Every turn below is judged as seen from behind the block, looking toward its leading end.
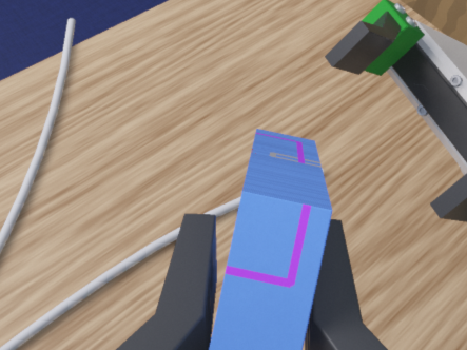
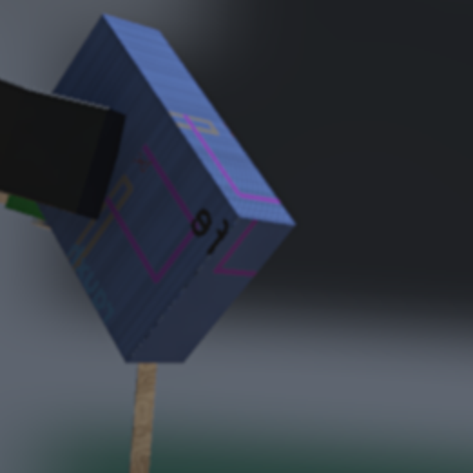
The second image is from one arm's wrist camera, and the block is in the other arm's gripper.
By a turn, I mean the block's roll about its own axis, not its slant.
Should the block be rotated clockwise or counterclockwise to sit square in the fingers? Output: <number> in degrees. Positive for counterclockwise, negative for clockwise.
9.5
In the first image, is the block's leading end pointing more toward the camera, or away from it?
away
